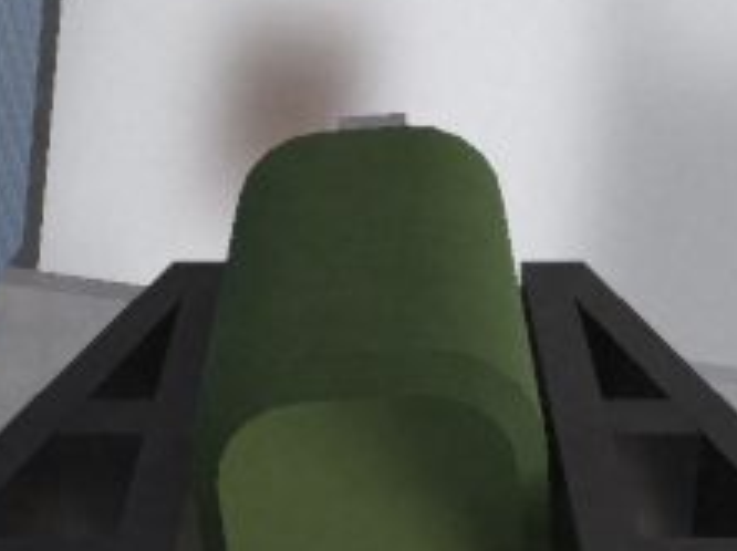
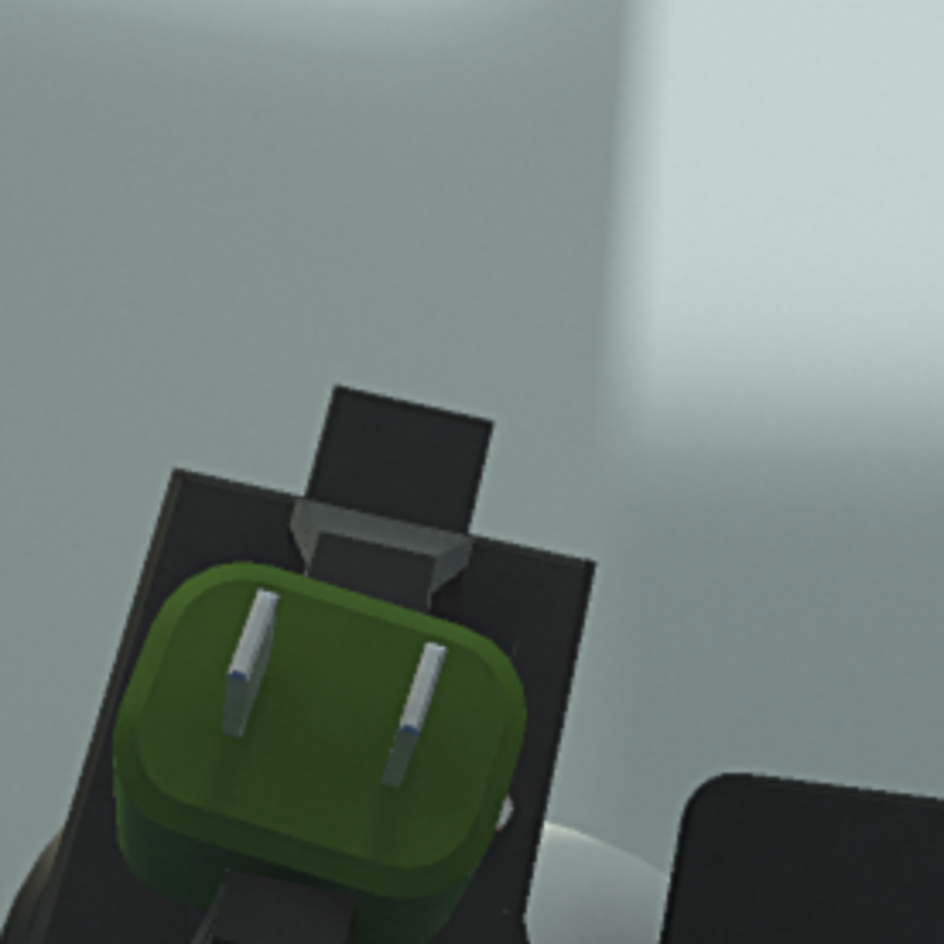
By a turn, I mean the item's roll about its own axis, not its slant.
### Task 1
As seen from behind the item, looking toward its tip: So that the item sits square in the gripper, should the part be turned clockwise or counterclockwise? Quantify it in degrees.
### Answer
Clockwise, 5 degrees

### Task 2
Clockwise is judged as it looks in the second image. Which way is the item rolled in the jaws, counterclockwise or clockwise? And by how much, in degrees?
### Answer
Clockwise, 5 degrees

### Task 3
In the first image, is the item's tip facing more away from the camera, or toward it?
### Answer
Away
